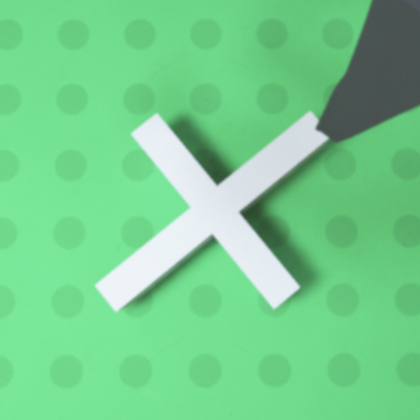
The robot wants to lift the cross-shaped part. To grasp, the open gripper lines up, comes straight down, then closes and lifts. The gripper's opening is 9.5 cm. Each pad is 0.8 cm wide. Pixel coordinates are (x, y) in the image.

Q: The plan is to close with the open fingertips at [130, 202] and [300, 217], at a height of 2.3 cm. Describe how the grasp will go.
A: It's held firmly, and lifts cleanly.
